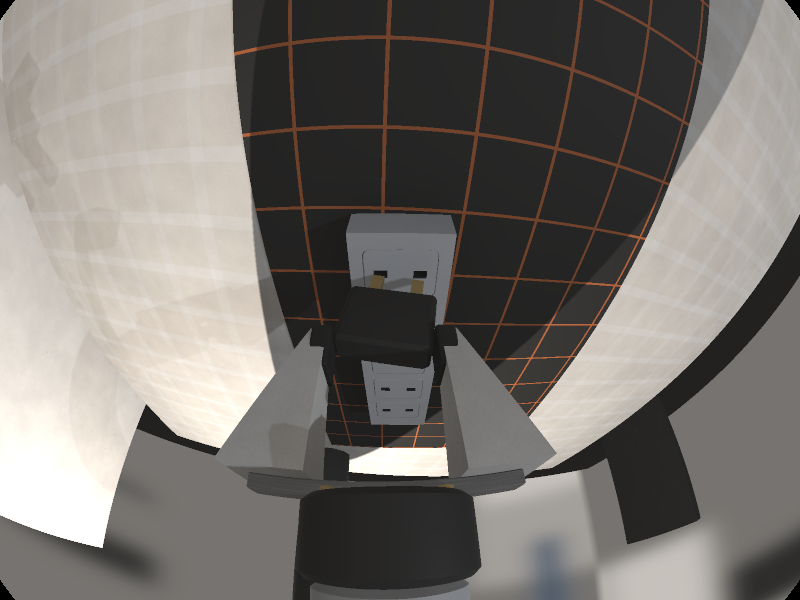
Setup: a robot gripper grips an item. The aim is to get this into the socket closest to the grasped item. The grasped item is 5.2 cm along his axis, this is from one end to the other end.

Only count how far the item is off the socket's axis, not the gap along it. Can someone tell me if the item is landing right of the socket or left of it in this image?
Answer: It's landing left of it.
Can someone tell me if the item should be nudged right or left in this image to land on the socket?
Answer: It should be nudged right.
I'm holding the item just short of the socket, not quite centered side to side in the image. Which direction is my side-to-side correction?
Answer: Rightward.
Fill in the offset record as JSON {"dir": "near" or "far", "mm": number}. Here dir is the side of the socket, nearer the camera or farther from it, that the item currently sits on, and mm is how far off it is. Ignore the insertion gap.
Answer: {"dir": "far", "mm": 2.2}
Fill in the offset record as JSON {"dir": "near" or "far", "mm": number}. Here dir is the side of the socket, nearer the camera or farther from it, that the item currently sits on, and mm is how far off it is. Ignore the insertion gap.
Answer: {"dir": "far", "mm": 2.2}
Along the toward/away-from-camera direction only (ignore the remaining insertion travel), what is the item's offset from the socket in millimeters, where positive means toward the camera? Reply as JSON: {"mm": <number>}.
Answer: {"mm": -2.2}
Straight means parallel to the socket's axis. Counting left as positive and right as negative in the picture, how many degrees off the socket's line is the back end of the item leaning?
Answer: 8°
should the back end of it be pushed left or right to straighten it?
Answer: right
